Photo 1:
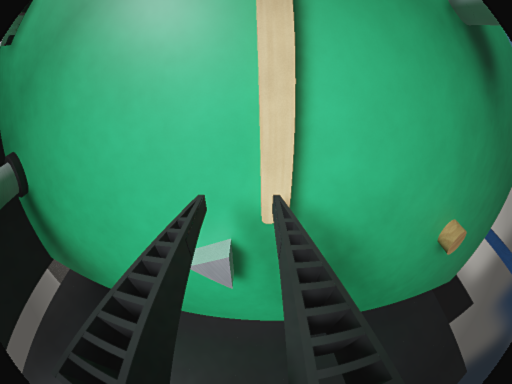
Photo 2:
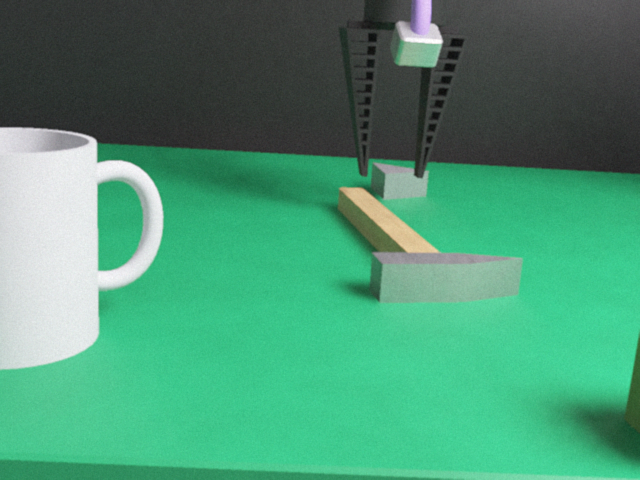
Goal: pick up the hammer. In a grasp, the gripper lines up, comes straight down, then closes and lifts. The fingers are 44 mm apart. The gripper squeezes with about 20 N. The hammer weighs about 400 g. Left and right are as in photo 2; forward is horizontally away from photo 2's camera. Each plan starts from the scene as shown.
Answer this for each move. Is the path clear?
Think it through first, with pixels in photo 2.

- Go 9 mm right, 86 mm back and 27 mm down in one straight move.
Path of the gripper's tip: [390, 176] to [408, 232]
Height above the table: 36 mm to 9 mm
After 60 mm, a finger hits the hammer at [373, 209].
Answer: No

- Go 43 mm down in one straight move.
Path of the gripper's tip: [390, 176] to [386, 224]
Height above the table: 36 mm to -7 mm
After 18 mm, a finger hits the hammer at [362, 194].
Answer: No
